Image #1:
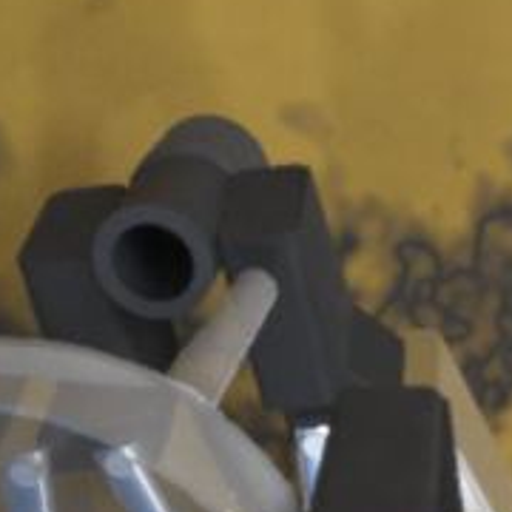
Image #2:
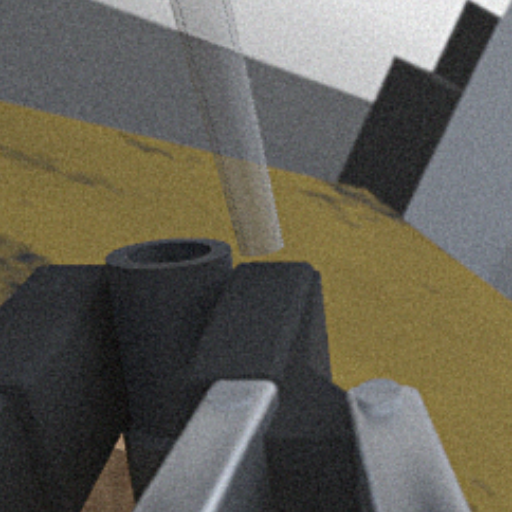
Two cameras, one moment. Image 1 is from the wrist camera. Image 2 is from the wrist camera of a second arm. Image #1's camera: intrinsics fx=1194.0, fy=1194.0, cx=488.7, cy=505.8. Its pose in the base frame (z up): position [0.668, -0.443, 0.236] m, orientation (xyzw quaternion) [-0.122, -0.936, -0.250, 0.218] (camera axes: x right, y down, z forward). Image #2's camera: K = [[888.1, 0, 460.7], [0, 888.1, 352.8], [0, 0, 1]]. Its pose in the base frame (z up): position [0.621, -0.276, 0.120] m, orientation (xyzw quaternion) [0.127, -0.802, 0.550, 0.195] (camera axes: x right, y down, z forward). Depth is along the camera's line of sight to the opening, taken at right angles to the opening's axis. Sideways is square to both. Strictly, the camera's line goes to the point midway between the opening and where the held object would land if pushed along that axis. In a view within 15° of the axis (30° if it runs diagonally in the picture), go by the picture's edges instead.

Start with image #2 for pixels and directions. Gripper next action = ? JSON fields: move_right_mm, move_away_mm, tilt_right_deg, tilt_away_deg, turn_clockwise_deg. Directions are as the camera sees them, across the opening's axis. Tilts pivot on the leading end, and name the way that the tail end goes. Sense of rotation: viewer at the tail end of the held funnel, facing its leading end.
{"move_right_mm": -11.7, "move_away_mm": 8.0, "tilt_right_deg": 8, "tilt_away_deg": 1, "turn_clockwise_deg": 0}
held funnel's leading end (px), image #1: (256, 287)
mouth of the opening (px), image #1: (153, 263)
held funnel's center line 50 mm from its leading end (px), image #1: (122, 498)
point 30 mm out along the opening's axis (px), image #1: (91, 356)
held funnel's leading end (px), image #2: (262, 249)
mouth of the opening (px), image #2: (169, 252)
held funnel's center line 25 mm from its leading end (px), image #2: (211, 45)
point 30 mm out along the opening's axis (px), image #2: (135, 11)
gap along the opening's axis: 1.4 mm
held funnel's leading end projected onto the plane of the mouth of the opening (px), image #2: (263, 259)
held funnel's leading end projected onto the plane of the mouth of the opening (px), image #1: (258, 284)

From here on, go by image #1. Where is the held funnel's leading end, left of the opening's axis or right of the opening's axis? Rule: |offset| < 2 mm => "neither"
right

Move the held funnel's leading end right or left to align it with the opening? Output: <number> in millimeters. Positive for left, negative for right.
13.3
